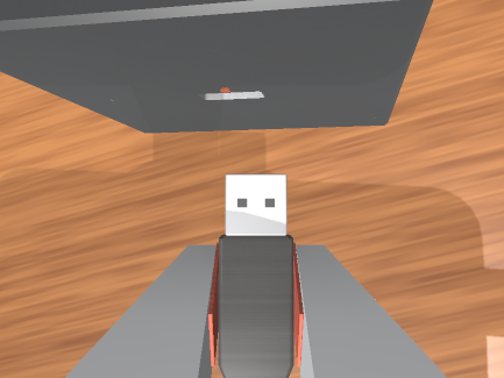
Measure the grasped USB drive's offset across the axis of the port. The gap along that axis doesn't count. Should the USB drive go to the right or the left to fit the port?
It should go to the left.
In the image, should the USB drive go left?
Yes
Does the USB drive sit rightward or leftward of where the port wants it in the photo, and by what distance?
Rightward, 5 mm
